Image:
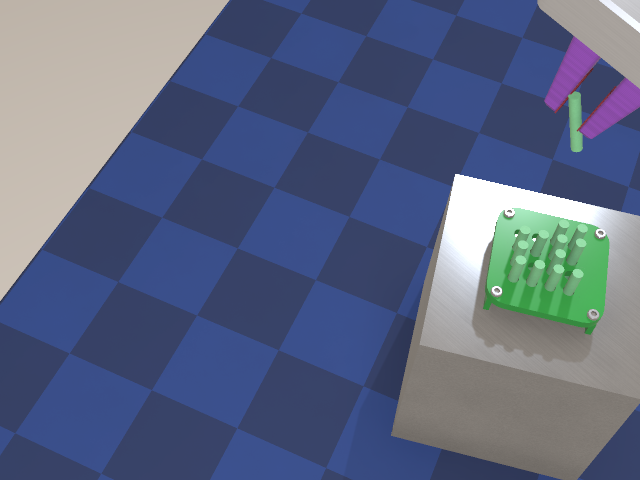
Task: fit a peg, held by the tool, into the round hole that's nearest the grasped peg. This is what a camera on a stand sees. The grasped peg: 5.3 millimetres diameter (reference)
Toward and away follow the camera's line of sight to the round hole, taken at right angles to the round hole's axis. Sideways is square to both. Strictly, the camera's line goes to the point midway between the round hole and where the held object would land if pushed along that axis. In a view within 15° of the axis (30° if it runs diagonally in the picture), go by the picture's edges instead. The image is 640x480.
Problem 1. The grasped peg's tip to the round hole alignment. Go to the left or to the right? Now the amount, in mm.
0.4 mm right
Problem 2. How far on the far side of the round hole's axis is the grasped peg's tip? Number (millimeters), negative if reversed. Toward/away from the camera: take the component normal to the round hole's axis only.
-2.2
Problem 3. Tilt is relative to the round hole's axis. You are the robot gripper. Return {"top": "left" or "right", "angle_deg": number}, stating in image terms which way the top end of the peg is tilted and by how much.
{"top": "left", "angle_deg": 18}
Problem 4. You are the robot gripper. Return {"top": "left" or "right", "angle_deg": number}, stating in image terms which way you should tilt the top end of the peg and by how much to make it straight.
{"top": "right", "angle_deg": 18}
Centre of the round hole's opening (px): (537, 238)
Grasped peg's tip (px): (576, 148)
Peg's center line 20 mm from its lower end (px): (575, 115)
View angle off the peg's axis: 46°
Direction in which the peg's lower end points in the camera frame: [0.23, 0.65, 0.72]
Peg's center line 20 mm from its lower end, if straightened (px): (590, 118)
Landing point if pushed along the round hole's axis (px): (535, 240)
